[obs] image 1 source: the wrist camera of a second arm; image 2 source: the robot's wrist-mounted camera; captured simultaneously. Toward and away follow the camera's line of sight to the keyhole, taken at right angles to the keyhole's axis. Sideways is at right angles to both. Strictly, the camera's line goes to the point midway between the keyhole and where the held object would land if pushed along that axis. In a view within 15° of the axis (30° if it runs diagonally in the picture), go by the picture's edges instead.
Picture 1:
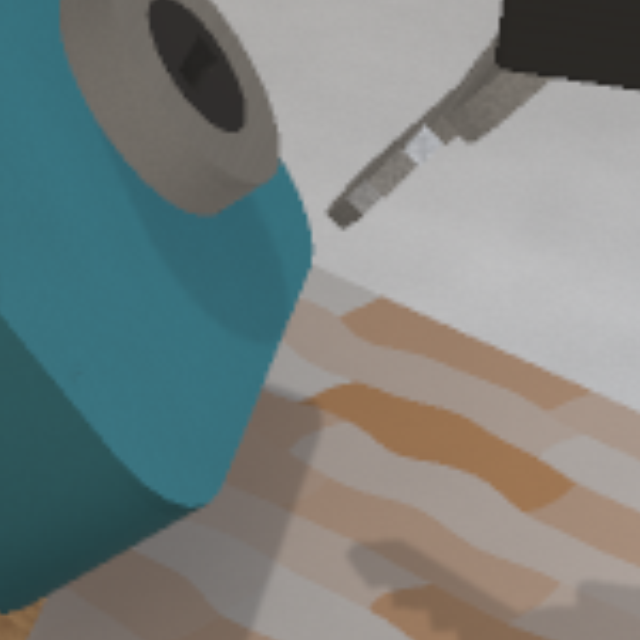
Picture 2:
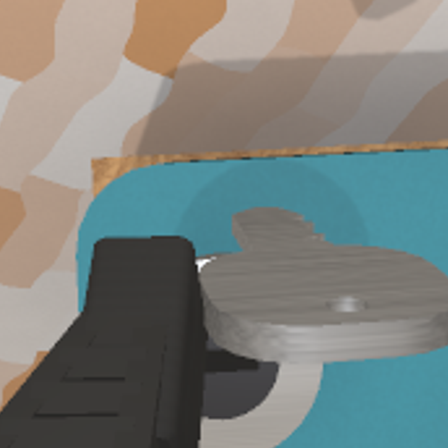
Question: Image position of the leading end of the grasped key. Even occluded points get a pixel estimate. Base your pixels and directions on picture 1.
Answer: x=338, y=214

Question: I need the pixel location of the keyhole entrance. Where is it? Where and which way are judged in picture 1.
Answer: x=197, y=64

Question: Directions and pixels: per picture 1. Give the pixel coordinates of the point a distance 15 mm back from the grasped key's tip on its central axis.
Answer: x=438, y=126

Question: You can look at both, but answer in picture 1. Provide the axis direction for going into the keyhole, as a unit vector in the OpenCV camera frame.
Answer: [-0.80, 0.41, 0.44]

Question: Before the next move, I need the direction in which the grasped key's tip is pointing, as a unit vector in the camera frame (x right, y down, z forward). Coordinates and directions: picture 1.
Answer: [-0.63, 0.42, 0.66]

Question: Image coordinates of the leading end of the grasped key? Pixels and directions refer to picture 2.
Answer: x=264, y=216

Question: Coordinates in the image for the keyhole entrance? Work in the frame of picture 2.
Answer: x=220, y=360

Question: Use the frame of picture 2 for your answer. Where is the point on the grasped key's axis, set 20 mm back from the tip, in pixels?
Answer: x=300, y=263

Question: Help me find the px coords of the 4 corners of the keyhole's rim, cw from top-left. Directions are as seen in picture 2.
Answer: x=182, y=351, x=257, y=346, x=259, y=369, x=183, y=374

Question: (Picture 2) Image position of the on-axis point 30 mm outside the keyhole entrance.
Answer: x=205, y=419

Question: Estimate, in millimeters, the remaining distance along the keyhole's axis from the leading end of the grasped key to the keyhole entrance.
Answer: 5.1 mm

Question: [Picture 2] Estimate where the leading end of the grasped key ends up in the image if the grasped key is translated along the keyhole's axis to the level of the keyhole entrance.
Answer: x=264, y=213

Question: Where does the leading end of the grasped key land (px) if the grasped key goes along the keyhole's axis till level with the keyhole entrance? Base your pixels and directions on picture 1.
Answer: x=296, y=240

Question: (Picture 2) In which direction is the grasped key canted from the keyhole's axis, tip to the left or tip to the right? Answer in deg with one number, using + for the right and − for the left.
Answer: -12

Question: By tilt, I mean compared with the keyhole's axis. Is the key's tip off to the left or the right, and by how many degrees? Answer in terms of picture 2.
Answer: The left, 12°

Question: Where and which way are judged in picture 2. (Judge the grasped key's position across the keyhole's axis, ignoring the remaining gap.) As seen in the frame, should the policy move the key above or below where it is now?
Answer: Below

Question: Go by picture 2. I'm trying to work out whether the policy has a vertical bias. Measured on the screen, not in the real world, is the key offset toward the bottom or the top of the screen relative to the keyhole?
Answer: Top

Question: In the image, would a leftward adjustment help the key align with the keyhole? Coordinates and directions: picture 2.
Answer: Yes

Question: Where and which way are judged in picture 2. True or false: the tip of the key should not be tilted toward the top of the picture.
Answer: True

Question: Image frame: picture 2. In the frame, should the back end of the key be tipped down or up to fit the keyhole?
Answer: up

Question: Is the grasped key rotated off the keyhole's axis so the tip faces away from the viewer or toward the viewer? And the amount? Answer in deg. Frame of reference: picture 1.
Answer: 14° away

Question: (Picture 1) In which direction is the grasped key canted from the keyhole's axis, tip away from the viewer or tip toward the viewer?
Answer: away
